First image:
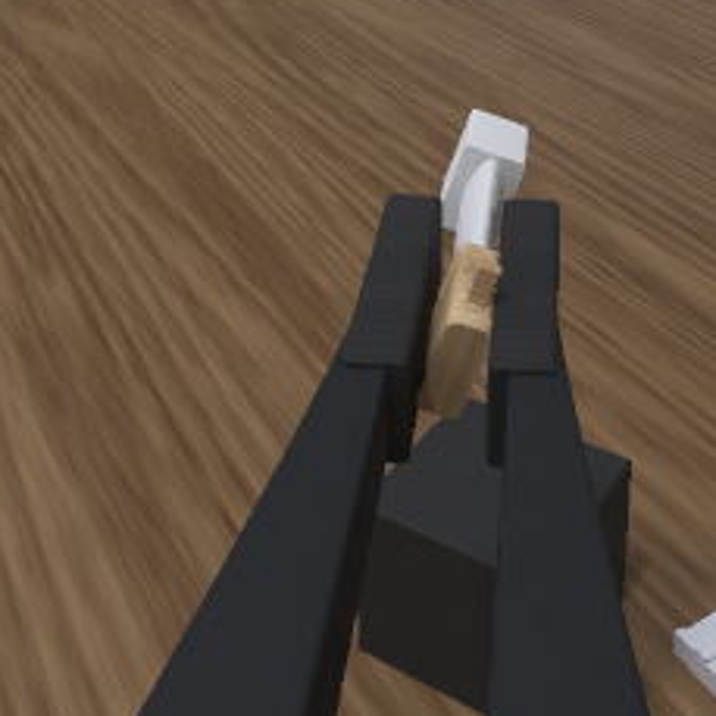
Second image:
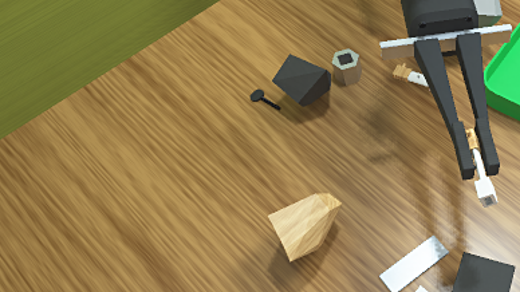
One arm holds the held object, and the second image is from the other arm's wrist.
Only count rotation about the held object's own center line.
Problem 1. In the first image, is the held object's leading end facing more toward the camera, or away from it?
Away

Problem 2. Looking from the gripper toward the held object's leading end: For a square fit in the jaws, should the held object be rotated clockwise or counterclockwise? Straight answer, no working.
Counterclockwise

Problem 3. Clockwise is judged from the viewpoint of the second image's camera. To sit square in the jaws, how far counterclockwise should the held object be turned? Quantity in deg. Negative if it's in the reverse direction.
-18.7

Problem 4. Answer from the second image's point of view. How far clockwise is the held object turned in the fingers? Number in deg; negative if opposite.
-18.7
